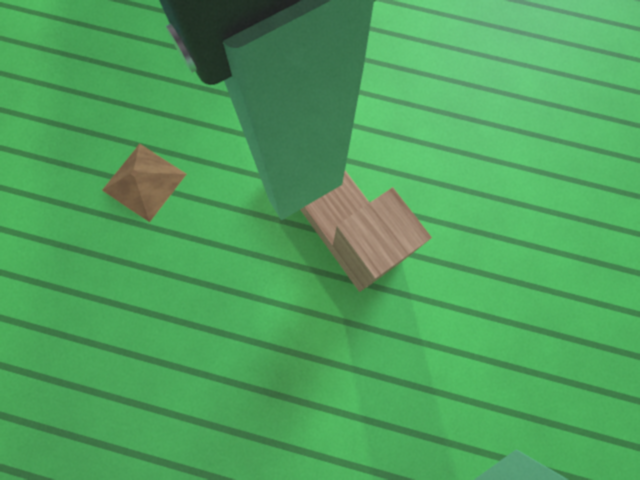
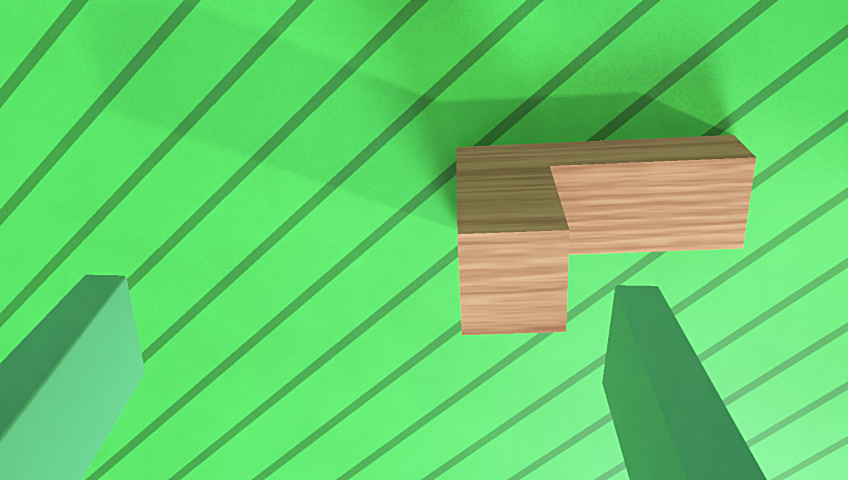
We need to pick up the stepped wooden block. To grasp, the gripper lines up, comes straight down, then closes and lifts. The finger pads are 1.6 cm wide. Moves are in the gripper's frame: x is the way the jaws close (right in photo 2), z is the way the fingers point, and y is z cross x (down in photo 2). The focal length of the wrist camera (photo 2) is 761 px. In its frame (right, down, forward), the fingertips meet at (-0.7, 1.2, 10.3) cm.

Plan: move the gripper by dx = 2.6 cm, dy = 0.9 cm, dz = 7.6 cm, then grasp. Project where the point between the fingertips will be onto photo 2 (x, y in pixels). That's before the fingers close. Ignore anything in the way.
(515, 180)

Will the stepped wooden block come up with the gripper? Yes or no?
Yes

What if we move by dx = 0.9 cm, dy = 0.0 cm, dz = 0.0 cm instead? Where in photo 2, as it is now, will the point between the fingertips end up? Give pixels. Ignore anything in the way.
(438, 333)
